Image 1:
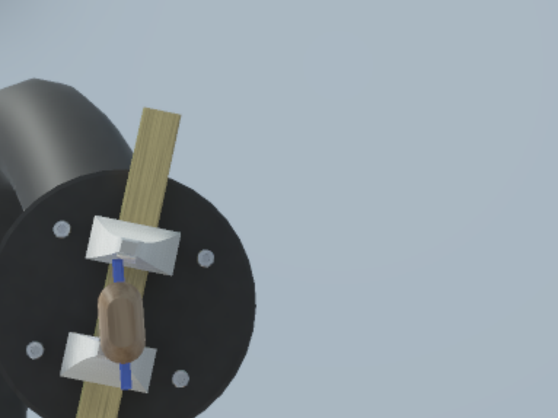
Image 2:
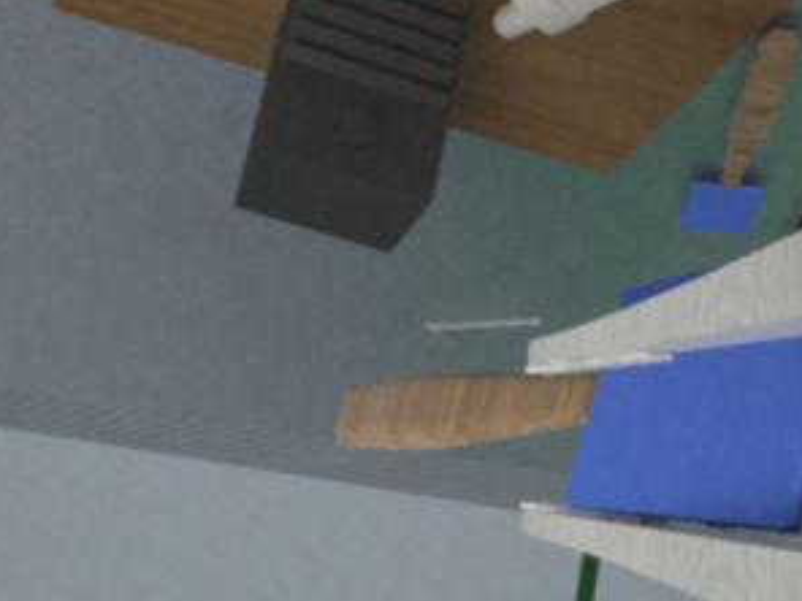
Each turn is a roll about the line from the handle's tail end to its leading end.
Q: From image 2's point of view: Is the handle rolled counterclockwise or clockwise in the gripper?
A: Clockwise
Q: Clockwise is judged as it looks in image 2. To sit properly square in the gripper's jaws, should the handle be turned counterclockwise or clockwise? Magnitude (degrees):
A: 16° counterclockwise
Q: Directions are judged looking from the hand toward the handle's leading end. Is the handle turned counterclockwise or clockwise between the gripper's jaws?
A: Clockwise
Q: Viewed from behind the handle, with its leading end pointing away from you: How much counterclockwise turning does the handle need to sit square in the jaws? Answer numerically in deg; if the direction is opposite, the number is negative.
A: 16
